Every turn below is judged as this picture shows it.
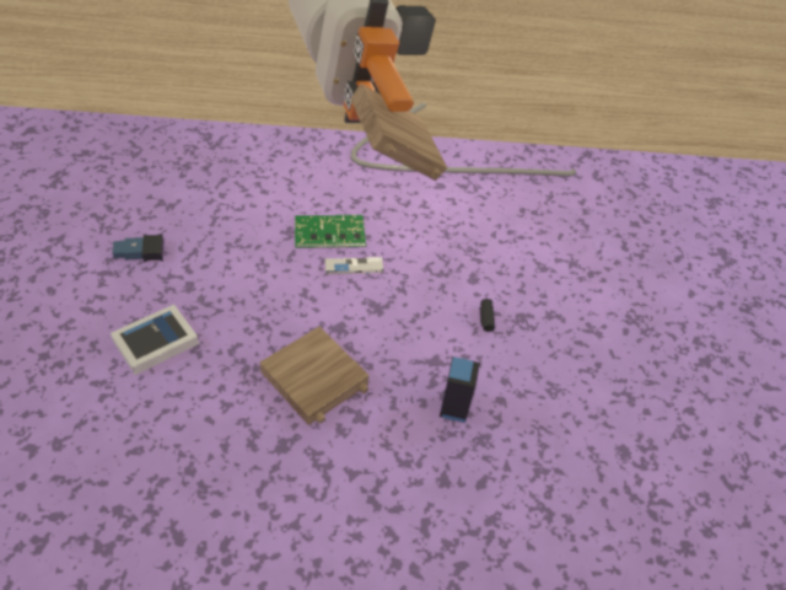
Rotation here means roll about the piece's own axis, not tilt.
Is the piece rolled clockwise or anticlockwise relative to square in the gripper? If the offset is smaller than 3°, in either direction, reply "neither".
Clockwise
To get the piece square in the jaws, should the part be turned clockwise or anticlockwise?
Anticlockwise
